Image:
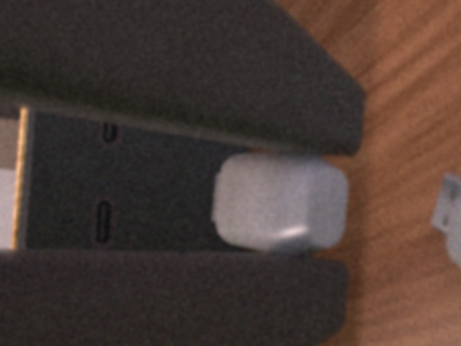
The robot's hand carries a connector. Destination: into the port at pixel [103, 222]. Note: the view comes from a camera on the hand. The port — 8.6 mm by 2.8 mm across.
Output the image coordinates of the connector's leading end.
(221, 197)
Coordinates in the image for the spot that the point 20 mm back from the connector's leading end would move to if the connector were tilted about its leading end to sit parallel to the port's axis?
(277, 191)
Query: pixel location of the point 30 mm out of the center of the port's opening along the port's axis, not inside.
(143, 220)
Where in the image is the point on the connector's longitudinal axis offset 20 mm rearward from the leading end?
(278, 202)
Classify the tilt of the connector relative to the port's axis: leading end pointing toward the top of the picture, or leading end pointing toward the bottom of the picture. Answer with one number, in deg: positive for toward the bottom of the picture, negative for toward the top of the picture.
-4
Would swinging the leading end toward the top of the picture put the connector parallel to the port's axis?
no
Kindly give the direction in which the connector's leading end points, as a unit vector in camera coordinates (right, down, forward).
[-0.46, -0.05, 0.88]
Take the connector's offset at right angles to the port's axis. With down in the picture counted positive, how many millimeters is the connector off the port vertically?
-3.1 mm
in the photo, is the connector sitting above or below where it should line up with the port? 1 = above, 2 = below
1
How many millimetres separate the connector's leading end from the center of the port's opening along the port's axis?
Unclear when looking along the axis: probably 41 to 58 mm. A look from the side would help.
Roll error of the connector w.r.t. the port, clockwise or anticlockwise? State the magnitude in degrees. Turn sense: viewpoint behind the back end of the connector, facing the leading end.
0 degrees
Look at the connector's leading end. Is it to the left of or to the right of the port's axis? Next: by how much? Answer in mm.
6.4 mm right
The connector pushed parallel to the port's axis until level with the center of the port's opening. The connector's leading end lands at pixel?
(135, 206)
